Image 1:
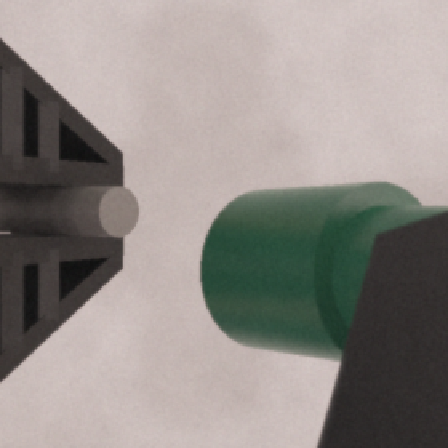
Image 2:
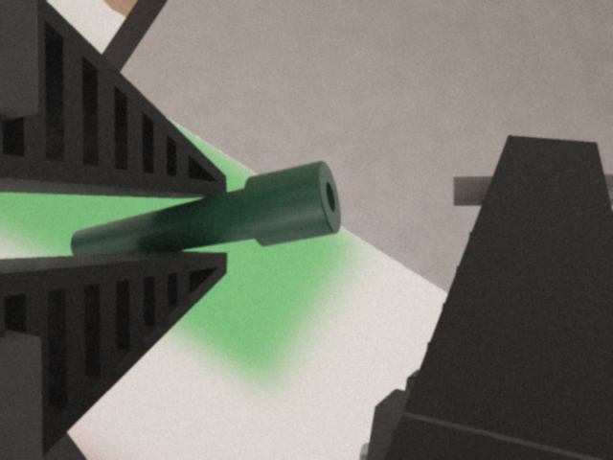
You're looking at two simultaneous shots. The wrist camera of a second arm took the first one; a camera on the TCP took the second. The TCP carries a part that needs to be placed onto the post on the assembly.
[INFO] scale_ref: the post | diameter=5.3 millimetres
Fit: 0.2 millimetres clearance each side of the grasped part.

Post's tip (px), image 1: [119, 211]
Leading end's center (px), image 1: [263, 268]
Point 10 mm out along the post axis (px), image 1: [186, 213]
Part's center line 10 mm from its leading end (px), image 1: [343, 272]
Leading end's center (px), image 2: [330, 197]
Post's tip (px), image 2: [453, 191]
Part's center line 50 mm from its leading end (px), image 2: [102, 243]
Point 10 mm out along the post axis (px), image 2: [398, 191]
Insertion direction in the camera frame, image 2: [0.96, 0.01, -0.27]
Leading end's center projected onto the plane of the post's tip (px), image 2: [453, 196]
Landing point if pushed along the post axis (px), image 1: [104, 257]
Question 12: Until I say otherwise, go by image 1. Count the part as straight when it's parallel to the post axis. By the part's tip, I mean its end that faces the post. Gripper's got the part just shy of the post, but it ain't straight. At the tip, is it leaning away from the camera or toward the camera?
Away
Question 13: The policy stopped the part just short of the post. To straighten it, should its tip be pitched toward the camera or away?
Its tip should be pitched toward the camera.
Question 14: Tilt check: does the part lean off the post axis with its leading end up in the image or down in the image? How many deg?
Down, 1°
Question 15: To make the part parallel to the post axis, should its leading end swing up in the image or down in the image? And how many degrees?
Up, 1°
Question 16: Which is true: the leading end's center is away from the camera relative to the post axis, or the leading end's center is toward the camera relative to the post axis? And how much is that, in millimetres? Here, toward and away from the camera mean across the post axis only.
Toward, 2 mm
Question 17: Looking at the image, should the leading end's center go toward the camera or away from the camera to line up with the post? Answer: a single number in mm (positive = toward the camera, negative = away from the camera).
-2
